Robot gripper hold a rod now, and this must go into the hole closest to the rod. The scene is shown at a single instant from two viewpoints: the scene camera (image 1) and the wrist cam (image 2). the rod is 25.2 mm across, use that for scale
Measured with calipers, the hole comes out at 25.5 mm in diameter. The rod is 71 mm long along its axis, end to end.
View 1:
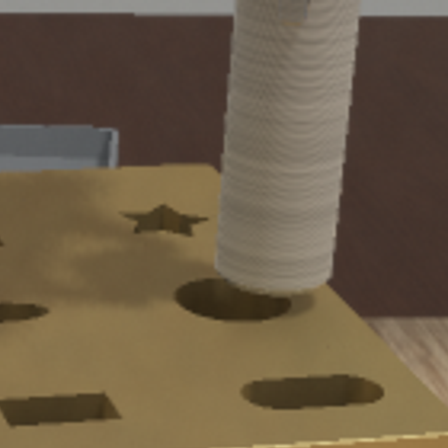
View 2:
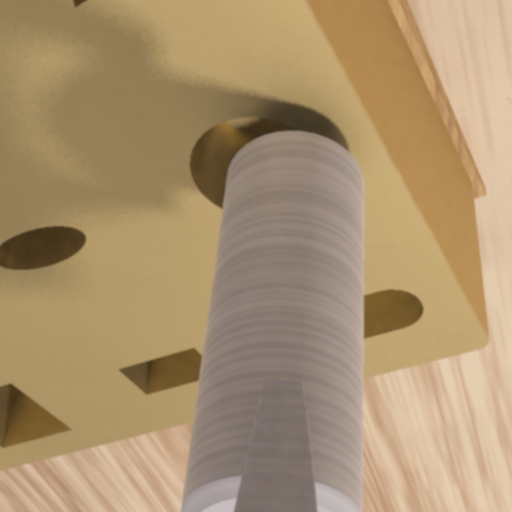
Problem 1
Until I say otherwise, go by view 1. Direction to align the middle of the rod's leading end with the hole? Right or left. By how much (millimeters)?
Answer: Left, 8.0 mm

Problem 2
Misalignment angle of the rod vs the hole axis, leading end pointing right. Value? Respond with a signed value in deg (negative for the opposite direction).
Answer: 0.4

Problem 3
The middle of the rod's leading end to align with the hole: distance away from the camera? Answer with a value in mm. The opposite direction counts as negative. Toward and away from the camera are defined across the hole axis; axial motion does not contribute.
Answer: -2.2

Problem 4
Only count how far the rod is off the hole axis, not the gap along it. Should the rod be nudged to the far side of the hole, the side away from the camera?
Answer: No

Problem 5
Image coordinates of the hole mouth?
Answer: (232, 299)

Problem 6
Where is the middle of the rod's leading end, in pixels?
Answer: (271, 277)

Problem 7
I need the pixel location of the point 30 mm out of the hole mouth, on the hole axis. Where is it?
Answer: (245, 163)

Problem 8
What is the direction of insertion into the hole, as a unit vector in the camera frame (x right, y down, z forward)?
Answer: [-0.05, 0.84, 0.55]

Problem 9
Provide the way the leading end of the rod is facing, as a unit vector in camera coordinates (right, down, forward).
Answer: [-0.05, 0.84, 0.54]

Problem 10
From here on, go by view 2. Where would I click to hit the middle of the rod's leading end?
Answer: (296, 178)

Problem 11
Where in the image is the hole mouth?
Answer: (256, 170)

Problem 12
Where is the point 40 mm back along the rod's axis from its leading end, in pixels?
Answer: (283, 350)

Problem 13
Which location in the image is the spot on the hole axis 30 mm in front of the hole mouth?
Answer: (244, 290)

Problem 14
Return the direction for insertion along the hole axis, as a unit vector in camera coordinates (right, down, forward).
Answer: [0.02, -0.80, 0.59]

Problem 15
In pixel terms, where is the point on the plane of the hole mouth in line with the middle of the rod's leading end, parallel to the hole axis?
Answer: (297, 160)

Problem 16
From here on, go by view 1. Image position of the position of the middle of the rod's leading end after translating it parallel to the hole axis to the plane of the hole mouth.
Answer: (269, 299)

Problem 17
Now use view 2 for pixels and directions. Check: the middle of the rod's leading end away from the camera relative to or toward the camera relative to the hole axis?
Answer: Toward
